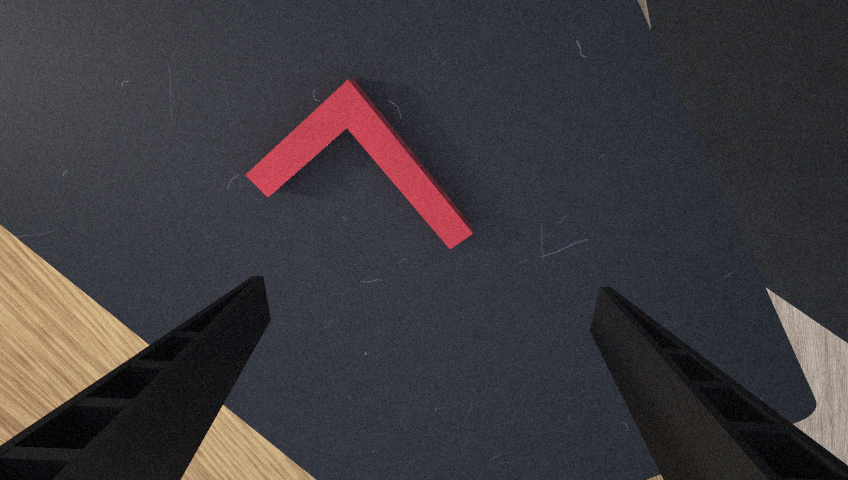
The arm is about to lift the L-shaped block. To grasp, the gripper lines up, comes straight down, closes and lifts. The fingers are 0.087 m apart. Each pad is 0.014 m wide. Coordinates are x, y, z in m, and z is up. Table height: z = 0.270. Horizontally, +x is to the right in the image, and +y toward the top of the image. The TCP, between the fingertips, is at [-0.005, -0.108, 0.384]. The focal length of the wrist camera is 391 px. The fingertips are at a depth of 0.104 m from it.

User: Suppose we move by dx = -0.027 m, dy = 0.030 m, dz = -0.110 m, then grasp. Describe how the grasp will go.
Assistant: A finger hits the L-shaped block on the way in.

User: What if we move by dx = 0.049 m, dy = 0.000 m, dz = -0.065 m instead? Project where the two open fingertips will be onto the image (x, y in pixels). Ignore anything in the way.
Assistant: [446, 215] and [658, 221]

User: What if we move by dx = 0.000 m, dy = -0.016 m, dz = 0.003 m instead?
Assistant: [272, 355] and [588, 366]

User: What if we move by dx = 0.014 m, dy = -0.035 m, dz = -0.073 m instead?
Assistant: [369, 278] and [553, 284]

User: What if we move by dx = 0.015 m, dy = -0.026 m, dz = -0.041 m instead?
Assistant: [357, 298] and [582, 306]

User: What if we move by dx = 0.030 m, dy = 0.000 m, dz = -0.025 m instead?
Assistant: [388, 257] and [659, 265]

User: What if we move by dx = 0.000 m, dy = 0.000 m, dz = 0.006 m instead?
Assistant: [257, 312] and [604, 323]

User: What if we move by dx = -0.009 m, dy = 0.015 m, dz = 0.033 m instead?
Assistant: [127, 325] and [624, 342]
